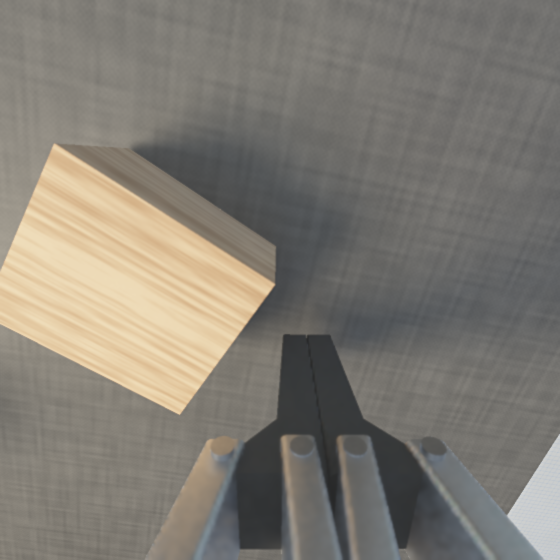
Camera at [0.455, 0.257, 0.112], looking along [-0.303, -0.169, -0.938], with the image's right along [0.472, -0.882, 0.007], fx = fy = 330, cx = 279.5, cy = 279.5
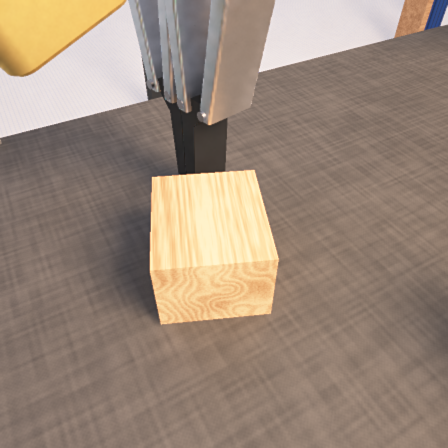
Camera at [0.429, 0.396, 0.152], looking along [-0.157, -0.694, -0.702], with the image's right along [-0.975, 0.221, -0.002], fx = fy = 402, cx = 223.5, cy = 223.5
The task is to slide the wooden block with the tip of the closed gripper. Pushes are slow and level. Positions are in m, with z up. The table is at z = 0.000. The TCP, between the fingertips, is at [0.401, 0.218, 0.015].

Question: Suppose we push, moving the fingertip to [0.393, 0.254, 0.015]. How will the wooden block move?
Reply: It slides, and turns clockwise by about 20° (seen from above).
